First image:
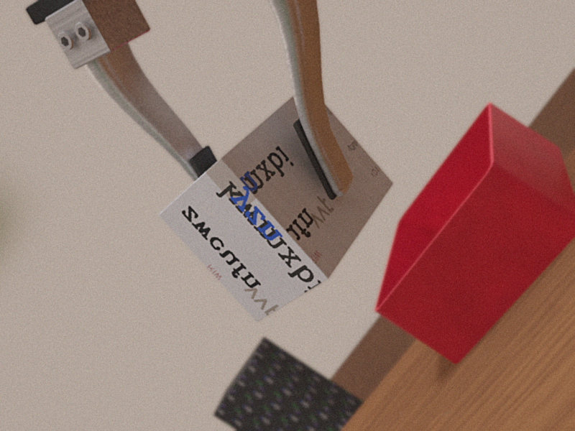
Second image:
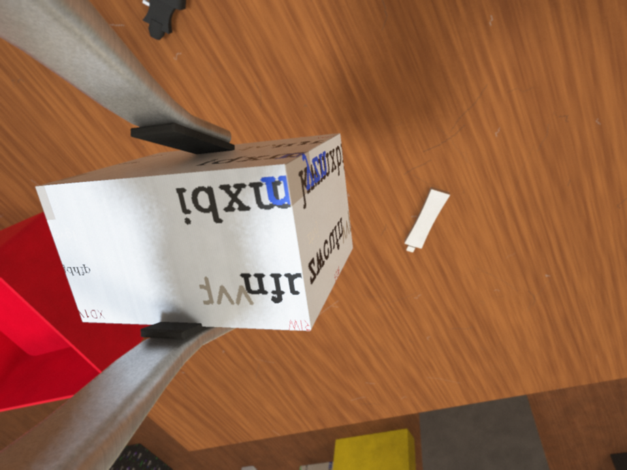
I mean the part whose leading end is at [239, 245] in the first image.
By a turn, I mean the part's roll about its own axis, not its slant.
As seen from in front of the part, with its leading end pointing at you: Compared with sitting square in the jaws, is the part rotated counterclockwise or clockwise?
counterclockwise
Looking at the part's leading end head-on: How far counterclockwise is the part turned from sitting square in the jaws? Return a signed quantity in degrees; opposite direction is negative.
18
